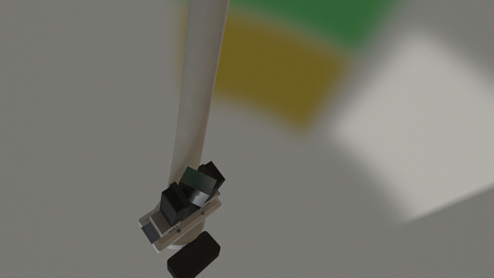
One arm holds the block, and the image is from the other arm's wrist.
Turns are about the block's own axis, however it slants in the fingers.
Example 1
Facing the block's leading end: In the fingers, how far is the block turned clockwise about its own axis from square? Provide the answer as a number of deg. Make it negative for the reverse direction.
-29

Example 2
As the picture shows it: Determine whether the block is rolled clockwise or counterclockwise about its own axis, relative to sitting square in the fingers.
Counterclockwise

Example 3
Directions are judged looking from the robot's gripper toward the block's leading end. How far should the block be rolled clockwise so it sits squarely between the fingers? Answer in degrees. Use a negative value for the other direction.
-29
